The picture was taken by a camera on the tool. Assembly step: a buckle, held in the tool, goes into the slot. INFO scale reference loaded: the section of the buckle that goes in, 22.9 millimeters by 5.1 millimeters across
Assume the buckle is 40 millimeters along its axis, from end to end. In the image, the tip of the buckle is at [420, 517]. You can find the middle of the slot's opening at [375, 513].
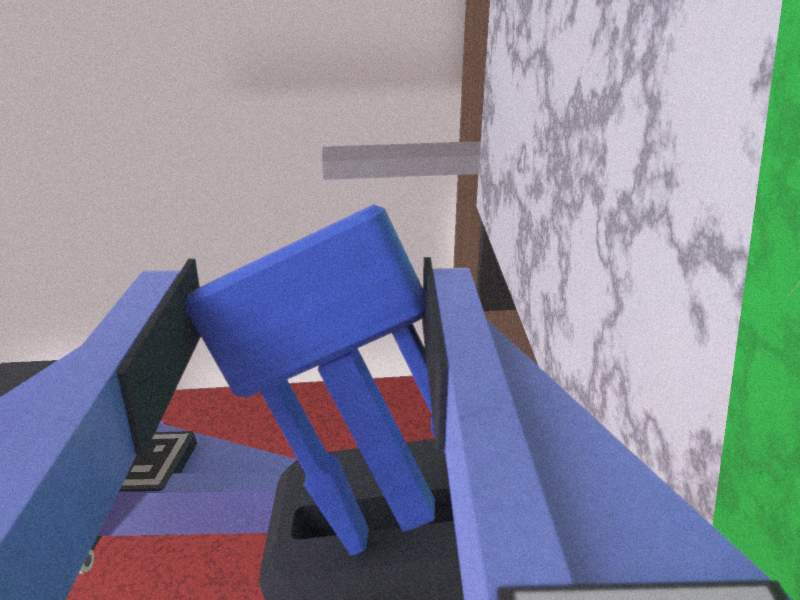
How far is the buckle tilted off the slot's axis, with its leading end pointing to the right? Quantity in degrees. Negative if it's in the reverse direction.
16
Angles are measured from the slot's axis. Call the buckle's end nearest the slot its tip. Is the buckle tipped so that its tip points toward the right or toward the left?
Its tip points toward the right.
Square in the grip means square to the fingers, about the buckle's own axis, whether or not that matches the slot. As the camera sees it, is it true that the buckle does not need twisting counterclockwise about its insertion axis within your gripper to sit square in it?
No
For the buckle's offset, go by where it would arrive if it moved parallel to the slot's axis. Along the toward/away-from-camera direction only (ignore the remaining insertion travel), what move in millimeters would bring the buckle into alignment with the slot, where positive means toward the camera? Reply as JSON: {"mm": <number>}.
{"mm": -6.4}
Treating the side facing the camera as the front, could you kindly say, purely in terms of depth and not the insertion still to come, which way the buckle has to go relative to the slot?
Toward the back
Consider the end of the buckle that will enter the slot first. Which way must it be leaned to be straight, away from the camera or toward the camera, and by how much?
Away from the camera, 16°
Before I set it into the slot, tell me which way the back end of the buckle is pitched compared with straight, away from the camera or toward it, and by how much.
Away from the camera by 16°
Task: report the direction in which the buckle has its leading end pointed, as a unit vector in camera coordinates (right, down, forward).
[0.43, 0.88, 0.20]
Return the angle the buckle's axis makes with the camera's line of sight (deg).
62°
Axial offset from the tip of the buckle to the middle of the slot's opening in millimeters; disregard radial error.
3.8 mm
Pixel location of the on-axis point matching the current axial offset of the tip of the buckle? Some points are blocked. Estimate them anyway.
[370, 493]
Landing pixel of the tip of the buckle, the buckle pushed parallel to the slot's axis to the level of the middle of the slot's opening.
[423, 537]
